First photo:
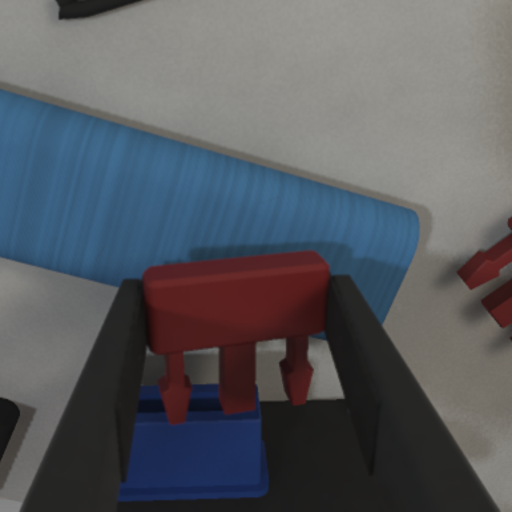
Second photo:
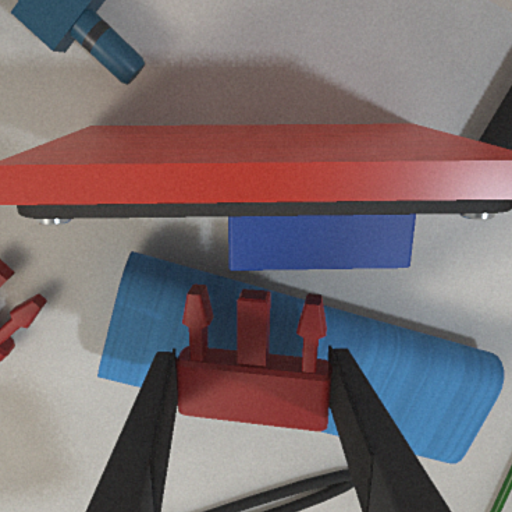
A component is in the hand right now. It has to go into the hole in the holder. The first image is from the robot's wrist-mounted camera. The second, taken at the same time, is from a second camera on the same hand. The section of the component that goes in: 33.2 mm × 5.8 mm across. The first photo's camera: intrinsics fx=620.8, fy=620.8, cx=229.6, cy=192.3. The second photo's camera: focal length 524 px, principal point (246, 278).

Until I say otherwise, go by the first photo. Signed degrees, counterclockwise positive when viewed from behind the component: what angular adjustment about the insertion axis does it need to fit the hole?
-12

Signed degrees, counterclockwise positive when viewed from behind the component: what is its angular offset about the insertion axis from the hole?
+12

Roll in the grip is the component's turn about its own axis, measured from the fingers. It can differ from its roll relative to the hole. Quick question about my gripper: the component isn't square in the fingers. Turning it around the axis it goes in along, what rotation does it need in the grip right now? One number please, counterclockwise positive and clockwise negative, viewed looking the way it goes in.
-12°

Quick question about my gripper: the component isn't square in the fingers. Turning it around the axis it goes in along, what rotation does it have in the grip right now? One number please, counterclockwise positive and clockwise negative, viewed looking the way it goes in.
12°

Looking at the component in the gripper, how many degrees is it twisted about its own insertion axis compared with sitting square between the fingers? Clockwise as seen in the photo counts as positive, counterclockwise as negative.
-12°

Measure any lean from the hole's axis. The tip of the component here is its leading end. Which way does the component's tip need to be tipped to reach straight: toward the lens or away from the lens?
Away from the lens, by 2°.

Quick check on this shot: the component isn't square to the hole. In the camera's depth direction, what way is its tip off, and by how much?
Toward the camera, 2°

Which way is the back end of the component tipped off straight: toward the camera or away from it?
The back end is tipped away from the camera.

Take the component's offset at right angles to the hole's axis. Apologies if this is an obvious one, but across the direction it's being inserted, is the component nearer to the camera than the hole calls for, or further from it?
nearer

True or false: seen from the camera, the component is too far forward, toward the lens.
True

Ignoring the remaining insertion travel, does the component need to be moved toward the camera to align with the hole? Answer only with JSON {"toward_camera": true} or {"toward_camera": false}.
{"toward_camera": false}

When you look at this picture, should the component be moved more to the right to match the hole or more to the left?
left
